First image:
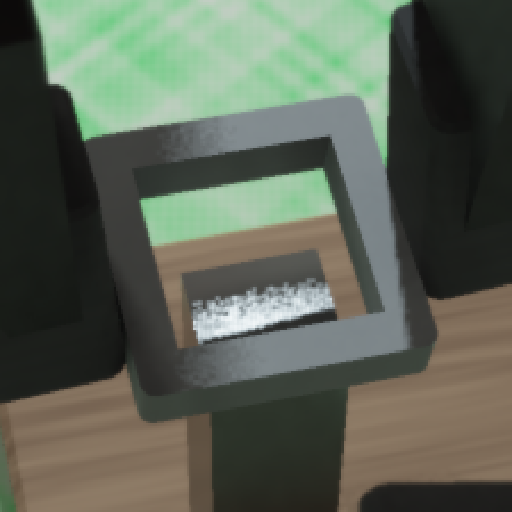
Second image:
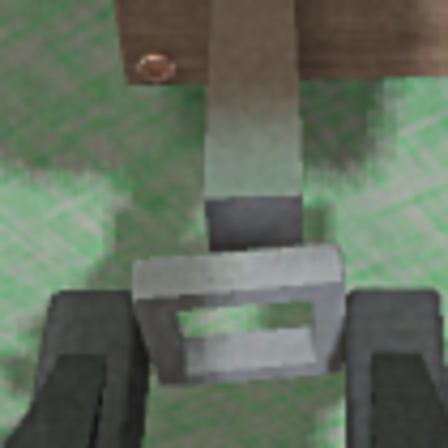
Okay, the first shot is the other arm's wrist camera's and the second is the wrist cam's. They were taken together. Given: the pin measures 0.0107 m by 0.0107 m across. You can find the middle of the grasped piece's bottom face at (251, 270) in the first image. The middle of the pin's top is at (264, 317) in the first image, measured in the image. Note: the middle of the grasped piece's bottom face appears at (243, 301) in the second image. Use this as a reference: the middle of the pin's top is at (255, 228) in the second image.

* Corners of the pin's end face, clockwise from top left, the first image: (180, 273), (316, 248), (350, 363), (210, 389)
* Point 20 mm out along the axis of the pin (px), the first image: (268, 153)
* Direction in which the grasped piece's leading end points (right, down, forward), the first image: [-0.06, 0.46, 0.89]
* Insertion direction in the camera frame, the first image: [0.02, 0.55, 0.84]
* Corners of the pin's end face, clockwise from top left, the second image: (203, 198), (303, 195), (303, 256), (210, 259)
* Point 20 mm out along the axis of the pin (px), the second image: (257, 384)
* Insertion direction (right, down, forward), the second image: [-0.04, -0.76, 0.65]
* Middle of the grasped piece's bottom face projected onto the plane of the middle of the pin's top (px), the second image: (243, 237)
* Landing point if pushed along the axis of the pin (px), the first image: (250, 337)
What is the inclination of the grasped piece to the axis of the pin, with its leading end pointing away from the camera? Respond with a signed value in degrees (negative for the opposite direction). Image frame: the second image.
-6.4
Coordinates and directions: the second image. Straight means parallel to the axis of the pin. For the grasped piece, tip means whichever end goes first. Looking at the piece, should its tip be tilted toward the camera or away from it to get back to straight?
away
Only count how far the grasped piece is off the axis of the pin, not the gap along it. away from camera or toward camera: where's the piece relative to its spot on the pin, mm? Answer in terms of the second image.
away from camera, 1.6 mm
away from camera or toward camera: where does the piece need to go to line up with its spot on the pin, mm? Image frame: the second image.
toward camera, 1.6 mm
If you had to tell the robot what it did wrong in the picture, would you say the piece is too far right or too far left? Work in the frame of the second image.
I'd say it's too far left.
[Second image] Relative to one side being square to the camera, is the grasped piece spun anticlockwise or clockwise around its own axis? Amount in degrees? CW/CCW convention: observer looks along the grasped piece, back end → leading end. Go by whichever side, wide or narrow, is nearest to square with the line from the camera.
Anticlockwise, 2.3°
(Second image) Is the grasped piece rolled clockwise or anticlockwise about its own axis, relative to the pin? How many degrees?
Anticlockwise, 1.4°
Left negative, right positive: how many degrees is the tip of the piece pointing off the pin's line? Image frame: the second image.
-3.4°
